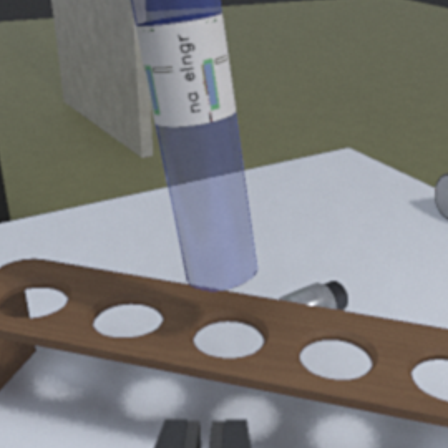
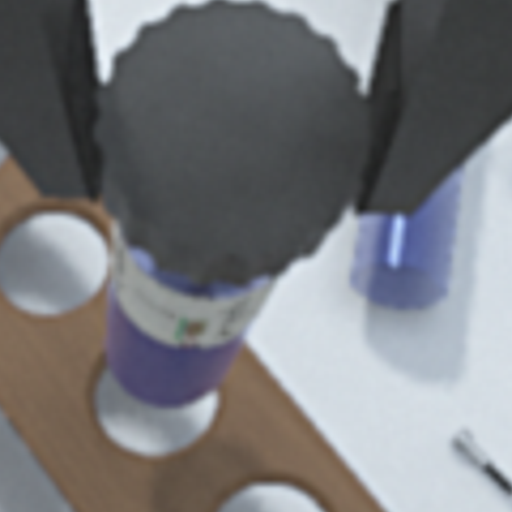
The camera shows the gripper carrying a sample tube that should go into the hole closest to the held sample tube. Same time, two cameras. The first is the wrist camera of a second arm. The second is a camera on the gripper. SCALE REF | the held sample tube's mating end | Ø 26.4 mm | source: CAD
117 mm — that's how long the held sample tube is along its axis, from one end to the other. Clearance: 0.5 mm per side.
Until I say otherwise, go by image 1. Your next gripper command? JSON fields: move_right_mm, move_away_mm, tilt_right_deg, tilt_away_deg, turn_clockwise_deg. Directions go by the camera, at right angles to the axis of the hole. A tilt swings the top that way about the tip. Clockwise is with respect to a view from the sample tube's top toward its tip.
{"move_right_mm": 2.6, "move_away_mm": 2.1, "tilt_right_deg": 9, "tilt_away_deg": -5, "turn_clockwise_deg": 0}
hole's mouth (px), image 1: (228, 332)
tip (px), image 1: (222, 275)
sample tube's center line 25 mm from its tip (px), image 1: (211, 211)
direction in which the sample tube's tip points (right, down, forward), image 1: [0.12, 0.88, 0.47]
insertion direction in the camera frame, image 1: [-0.04, 0.84, 0.54]
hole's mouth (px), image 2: (155, 392)
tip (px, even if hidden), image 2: (168, 346)
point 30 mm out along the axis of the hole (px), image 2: (152, 341)
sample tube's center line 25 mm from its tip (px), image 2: (177, 316)
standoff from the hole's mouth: 0.0271 m
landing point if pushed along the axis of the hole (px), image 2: (170, 391)
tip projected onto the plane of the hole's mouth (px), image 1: (222, 335)
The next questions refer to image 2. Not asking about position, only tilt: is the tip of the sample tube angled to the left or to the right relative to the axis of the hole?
left
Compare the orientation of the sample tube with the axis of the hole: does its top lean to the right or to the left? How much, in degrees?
right, 4°
